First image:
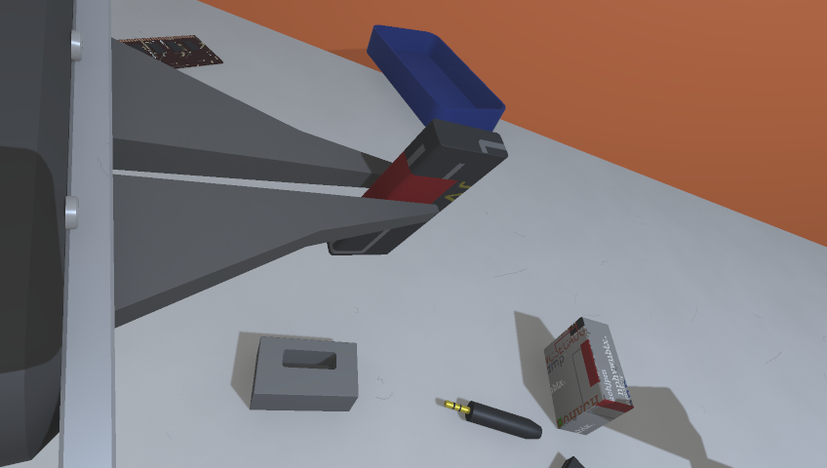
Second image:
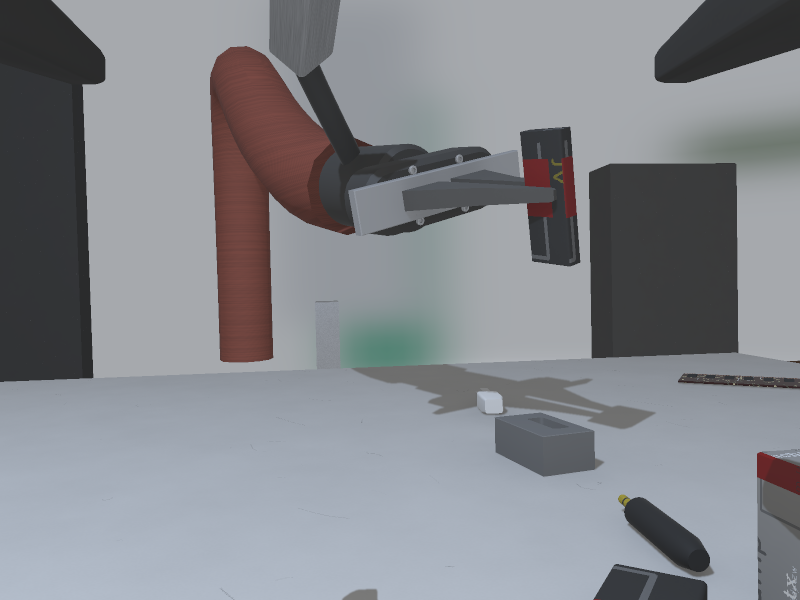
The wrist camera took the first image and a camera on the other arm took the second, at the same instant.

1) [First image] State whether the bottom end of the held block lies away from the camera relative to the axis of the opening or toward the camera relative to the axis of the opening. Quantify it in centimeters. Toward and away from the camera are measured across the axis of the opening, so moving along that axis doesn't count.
away, 0.50 cm
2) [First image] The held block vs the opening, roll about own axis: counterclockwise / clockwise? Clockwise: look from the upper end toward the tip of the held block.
counterclockwise
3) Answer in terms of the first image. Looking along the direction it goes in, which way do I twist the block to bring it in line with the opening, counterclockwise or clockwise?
Twist it 17° clockwise.
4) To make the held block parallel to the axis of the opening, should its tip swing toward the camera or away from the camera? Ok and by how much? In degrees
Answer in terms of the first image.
toward, 8°
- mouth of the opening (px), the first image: (310, 359)
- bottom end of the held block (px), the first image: (358, 244)
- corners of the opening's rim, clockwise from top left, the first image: (283, 349), (336, 352), (336, 369), (281, 367)
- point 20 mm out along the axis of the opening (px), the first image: (318, 337)
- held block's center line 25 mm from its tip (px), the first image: (395, 210)
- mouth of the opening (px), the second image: (547, 422)
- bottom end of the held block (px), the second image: (555, 261)
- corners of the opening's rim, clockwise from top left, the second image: (526, 418), (542, 417), (570, 427), (554, 429)
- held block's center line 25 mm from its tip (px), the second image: (551, 210)
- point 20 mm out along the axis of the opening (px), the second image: (547, 381)
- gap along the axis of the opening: 7.78 cm
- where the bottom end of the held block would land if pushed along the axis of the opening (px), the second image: (558, 422)
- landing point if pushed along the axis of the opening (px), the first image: (314, 350)
